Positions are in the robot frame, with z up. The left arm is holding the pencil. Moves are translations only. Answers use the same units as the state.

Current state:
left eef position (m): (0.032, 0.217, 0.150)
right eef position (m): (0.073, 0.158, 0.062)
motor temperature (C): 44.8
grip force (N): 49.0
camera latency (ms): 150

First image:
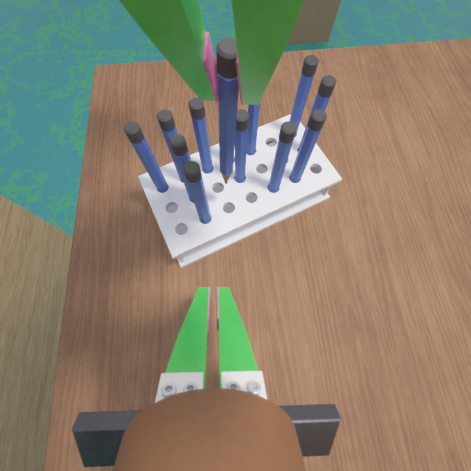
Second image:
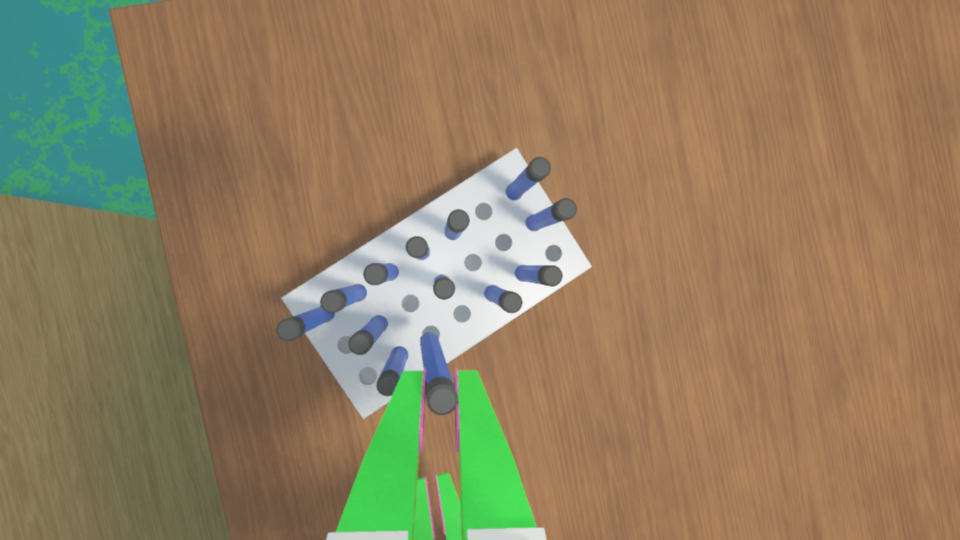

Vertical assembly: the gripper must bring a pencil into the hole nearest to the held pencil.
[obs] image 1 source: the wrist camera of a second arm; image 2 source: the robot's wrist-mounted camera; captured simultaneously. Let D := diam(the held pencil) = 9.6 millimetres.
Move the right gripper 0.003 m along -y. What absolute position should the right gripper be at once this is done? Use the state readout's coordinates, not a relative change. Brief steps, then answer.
Now at (0.073, 0.158, 0.062)
Move by (0.000, -0.003, 0.000)
x: 0.073 + 0.000 = 0.073
y: 0.158 - 0.003 = 0.155
z: 0.062 + 0.000 = 0.062
Final answer: (0.073, 0.155, 0.062)
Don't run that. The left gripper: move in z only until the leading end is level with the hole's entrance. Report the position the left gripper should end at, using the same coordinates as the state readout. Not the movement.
(0.032, 0.217, 0.120)
